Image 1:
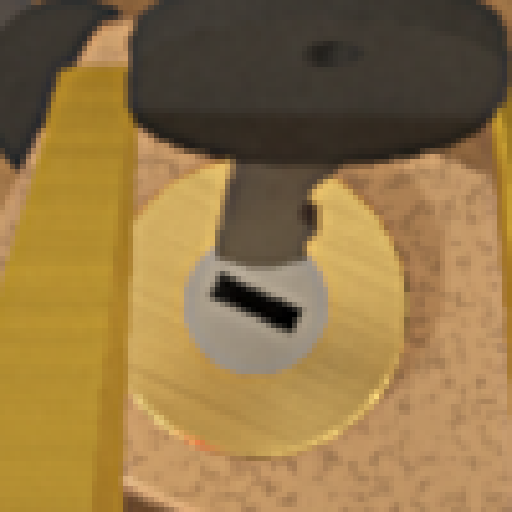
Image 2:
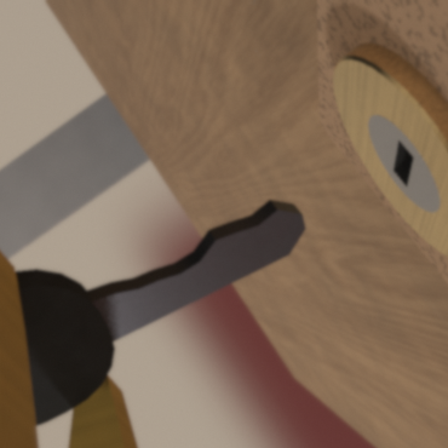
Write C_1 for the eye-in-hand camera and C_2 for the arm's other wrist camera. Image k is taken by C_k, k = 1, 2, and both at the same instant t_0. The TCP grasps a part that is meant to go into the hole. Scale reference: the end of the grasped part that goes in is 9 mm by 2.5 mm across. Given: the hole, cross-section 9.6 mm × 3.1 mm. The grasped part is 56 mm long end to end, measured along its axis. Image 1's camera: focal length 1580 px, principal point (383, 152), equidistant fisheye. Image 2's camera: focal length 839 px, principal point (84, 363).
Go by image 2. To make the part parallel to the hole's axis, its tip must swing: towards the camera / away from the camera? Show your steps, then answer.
If it were straight, the part would be seen about 80° from end-on
It's seen about 77° from end-on
Its back end leans 80 - 77 = 3° towards the camera, so its tip points away from the camera
Final answer: towards

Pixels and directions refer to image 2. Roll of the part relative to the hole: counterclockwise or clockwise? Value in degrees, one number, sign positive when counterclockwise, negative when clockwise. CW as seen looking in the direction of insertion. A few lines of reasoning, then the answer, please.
Across its tip, its midline runs from (298, 209) to (301, 223)
Matched to the hole, that would run from (300, 212) to (299, 220)
So it's rolled about 25° counterclockwise
Final answer: 25

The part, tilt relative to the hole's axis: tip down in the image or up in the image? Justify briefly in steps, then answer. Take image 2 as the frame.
Tip at (300, 216)
30 mm back along its center line: (97, 316)
If it were straight, that would be at (113, 342)
The difference has a component of 29.2 px up in the image
At about 7.33 px/mm, that's 29.2 / 7.33 = 4.0 mm
Its back end leans asin(4.0 / 30) = 8° that way, so its tip points down in the image
Final answer: down
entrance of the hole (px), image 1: (255, 303)
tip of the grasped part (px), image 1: (260, 255)
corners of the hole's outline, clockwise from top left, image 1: (220, 271), (304, 309), (291, 335), (207, 297)
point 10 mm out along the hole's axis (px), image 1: (252, 282)
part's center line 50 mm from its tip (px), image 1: (331, 32)
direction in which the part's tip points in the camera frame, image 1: [-0.16, 0.35, 0.92]
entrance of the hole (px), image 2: (403, 164)
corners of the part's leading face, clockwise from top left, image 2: (294, 203), (302, 214), (305, 228), (297, 218)
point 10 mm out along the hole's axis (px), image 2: (337, 208)
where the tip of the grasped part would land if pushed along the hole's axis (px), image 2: (394, 152)
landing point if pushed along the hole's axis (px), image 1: (265, 287)

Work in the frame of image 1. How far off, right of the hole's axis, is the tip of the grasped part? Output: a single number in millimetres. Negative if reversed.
1.0

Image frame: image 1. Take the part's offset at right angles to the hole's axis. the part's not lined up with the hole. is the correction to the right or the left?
to the left
